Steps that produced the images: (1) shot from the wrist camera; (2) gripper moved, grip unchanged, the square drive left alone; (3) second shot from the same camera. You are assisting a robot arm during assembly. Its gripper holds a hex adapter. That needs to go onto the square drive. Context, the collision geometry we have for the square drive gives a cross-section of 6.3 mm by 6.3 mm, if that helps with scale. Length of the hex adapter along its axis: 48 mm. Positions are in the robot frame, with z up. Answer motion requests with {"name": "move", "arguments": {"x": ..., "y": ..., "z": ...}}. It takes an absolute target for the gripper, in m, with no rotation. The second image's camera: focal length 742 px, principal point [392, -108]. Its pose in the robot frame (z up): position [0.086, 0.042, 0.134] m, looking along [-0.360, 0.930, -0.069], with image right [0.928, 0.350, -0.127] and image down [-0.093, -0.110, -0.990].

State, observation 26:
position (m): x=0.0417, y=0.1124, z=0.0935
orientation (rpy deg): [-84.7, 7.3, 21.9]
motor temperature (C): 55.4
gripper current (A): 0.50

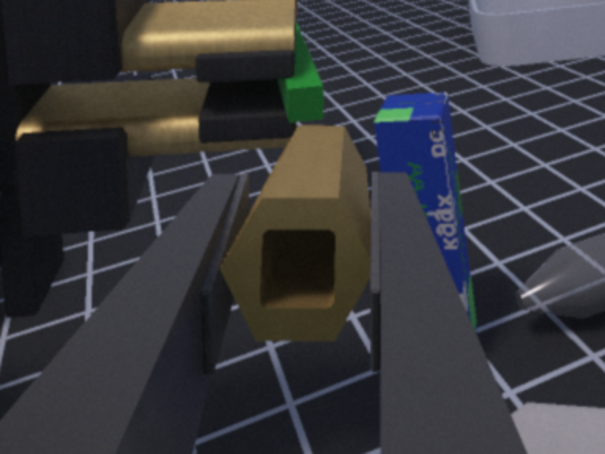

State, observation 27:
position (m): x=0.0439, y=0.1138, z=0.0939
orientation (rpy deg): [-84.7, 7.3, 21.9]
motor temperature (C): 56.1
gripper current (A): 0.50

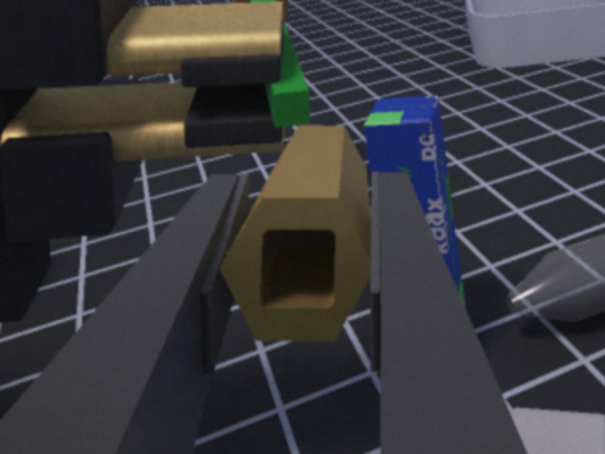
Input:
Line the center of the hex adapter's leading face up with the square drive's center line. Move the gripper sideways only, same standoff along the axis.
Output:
{"name": "move", "arguments": {"x": 0.0424, "y": 0.1124, "z": 0.0961}}
